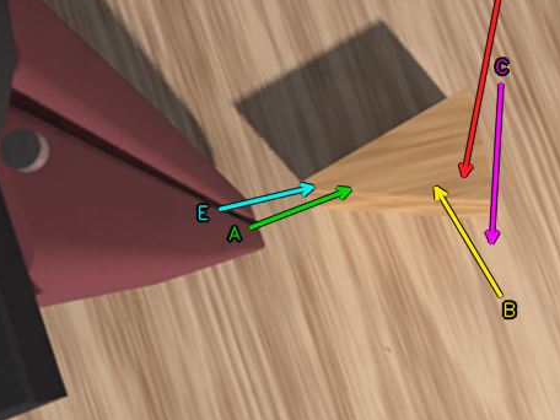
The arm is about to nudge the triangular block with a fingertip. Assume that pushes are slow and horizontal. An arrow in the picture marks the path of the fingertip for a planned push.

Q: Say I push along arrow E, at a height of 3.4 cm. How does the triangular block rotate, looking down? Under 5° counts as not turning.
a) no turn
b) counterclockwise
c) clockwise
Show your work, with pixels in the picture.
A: The push goes from (220, 209) to (312, 187).
In the picture, it goes mostly right.
The center of mass is at (424, 172). Projected to the push's height, it's at (421, 162).
The push's line passes through the center of mass.
Pushing right, through the center of mass, slides it with almost no turn.
Answer: a
